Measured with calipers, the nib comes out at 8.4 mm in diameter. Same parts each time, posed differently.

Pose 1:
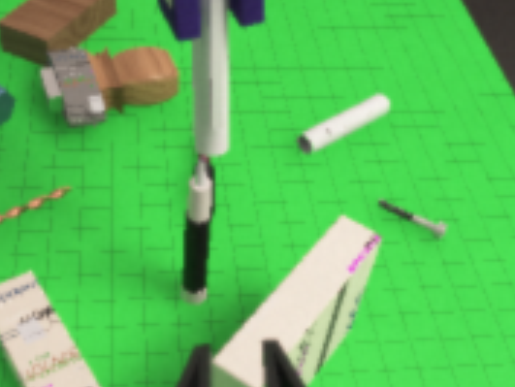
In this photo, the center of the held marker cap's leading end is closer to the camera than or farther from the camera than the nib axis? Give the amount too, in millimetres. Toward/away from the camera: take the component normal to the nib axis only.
1.1 mm farther
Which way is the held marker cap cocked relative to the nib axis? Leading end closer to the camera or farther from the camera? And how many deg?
9.7° closer

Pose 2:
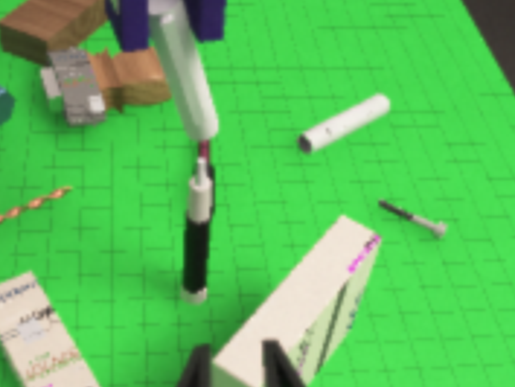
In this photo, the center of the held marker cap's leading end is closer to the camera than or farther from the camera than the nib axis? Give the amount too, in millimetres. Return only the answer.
1.2 mm farther
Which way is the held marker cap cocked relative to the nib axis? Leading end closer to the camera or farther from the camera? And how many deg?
13.6° farther

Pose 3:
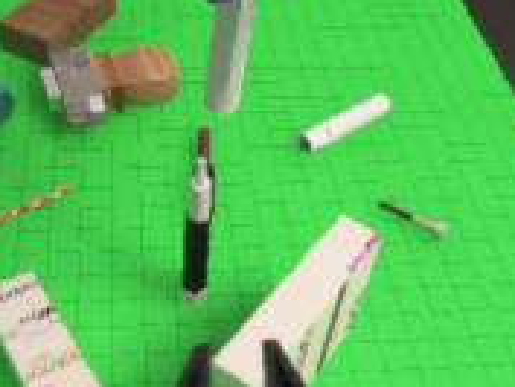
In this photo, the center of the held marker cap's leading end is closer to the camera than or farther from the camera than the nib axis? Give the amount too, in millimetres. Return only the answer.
1.2 mm farther
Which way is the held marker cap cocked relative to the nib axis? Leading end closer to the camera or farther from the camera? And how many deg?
1.4° farther

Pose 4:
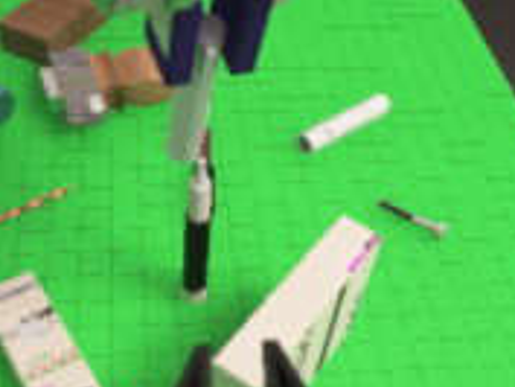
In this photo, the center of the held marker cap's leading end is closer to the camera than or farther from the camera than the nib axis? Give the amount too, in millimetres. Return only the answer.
0.6 mm closer
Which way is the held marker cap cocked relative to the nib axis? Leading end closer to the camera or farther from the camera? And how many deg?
12.5° farther

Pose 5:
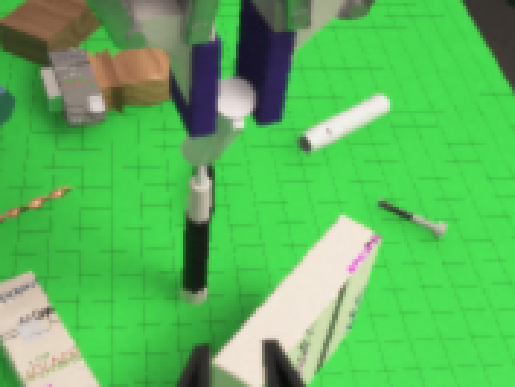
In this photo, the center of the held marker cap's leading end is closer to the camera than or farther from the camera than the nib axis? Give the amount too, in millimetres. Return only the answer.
0.4 mm closer
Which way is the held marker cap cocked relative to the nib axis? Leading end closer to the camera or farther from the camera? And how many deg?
33.9° farther

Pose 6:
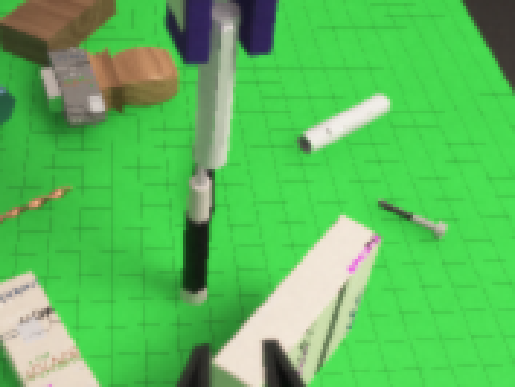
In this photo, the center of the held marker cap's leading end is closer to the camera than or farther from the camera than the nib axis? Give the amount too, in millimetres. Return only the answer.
0.2 mm farther
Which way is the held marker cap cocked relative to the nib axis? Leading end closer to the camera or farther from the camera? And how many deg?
0.0°

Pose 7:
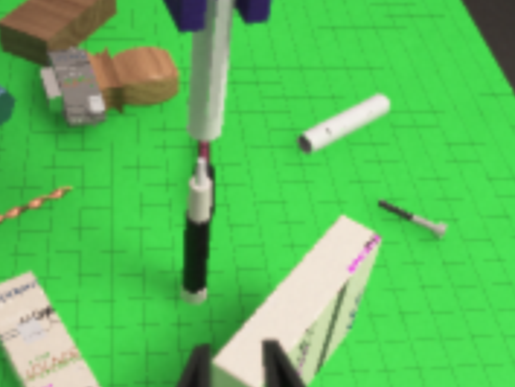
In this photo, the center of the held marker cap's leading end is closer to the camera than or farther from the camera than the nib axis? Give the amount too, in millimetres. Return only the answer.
1.8 mm farther
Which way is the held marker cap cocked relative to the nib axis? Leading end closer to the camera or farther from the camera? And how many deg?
2.4° farther

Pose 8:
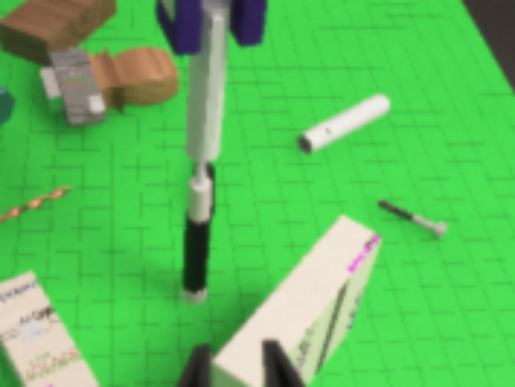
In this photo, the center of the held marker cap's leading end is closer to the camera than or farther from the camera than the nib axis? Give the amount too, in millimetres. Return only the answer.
0.0 mm
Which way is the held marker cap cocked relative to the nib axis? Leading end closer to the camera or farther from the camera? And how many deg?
0.0°
